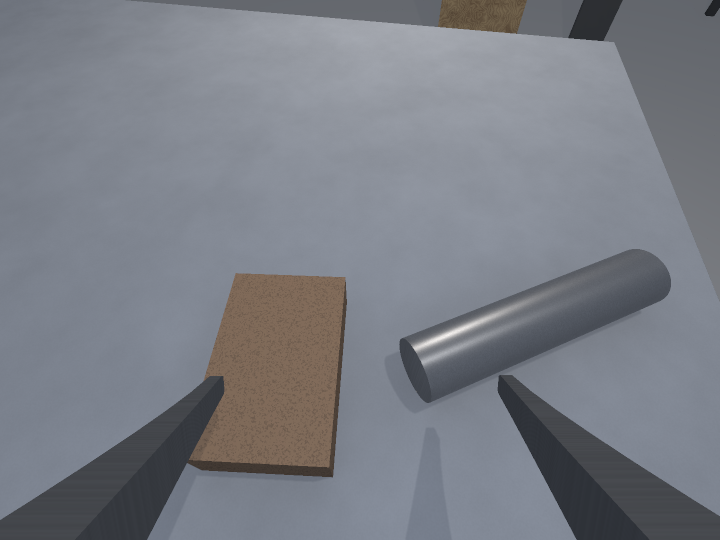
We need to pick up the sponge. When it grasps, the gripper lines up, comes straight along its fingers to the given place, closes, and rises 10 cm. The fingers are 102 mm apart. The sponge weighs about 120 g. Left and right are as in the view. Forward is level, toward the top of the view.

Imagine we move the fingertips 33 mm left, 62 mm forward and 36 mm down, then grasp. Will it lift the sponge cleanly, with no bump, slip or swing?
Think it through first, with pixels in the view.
Open fingertips: (207, 295) and (393, 294)
Their height above the table: 23 mm
Way in: clear.
The fingers overlap it by 10 mm from their tips.
Width at the pads: 62 mm
Once gripped, the pads press on it about 10° from head-on.
Weight: about 120 g
Center of mass: (279, 365)
The pads can hold that.
Answer: Yes

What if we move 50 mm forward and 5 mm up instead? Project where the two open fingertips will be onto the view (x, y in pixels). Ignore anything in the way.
(244, 267) and (476, 266)

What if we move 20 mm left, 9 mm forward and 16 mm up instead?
(160, 341) and (448, 340)

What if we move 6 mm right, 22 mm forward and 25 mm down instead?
(263, 356) and (485, 355)

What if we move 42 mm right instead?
(336, 383) and (610, 382)
